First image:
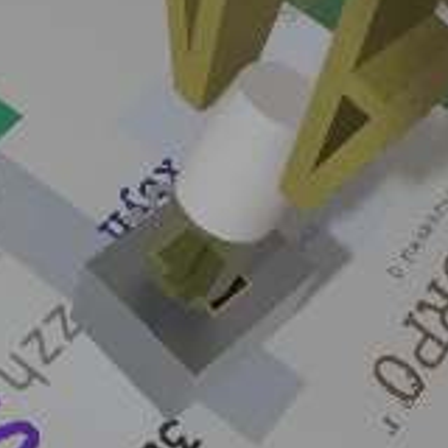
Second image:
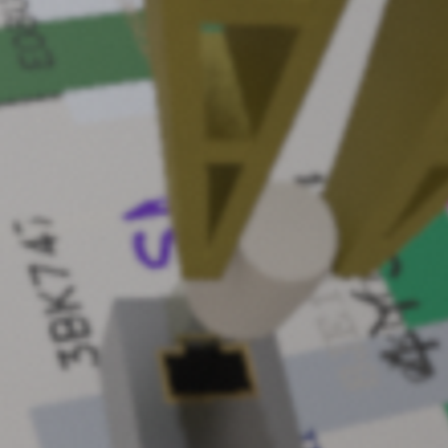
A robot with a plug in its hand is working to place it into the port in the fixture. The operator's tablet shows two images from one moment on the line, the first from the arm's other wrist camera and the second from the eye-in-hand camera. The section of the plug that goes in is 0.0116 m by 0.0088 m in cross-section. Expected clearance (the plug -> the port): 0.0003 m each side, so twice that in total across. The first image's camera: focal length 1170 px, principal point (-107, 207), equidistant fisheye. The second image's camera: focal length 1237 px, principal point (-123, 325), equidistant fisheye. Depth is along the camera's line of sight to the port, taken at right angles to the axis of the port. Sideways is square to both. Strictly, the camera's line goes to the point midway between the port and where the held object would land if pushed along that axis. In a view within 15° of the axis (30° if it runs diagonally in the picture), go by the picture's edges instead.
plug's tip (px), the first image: (182, 274)
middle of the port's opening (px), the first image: (202, 268)
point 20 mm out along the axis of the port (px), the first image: (234, 192)
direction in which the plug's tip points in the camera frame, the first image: [-0.20, 0.67, 0.72]
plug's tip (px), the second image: (206, 322)
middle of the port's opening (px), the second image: (207, 373)
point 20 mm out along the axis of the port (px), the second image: (241, 291)
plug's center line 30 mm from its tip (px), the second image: (274, 244)
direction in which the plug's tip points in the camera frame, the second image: [-0.02, 0.30, 0.95]
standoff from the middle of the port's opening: 4.3 mm
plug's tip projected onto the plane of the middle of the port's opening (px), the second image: (200, 339)
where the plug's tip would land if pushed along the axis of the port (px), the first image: (176, 289)
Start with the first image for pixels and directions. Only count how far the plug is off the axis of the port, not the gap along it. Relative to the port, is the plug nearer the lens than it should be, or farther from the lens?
Nearer
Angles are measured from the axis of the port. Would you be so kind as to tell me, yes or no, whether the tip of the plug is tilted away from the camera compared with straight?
No
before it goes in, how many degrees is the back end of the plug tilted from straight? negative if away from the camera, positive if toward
-14°
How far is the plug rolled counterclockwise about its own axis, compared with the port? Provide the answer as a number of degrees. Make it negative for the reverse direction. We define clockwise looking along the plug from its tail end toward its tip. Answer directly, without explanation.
-2
